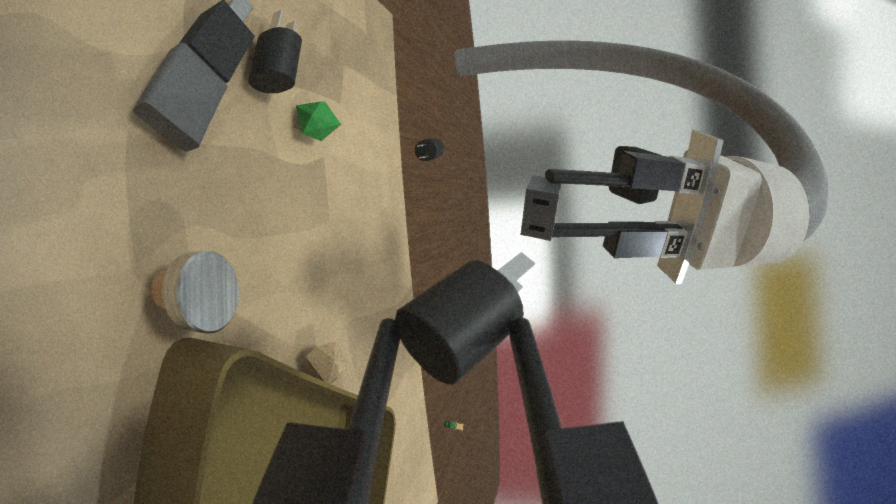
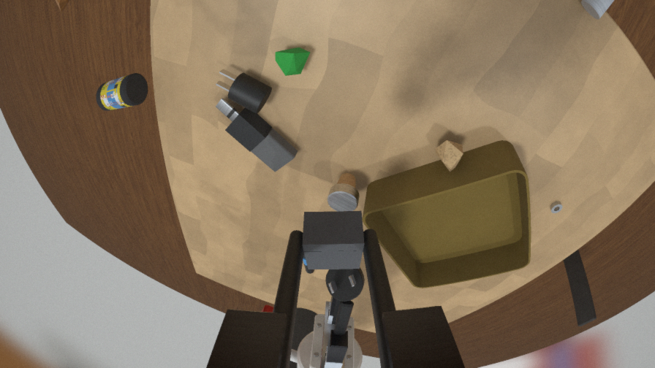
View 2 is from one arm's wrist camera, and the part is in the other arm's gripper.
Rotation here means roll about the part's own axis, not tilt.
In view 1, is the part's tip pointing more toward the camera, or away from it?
Away
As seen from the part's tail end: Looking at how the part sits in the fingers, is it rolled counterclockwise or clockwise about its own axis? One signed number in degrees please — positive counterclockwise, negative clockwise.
-15
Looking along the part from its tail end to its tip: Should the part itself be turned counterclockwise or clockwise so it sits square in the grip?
Counterclockwise
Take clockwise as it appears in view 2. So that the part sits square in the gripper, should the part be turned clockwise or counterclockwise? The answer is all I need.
Clockwise
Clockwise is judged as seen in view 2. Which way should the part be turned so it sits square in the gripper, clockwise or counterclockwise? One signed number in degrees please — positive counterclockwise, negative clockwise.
-15
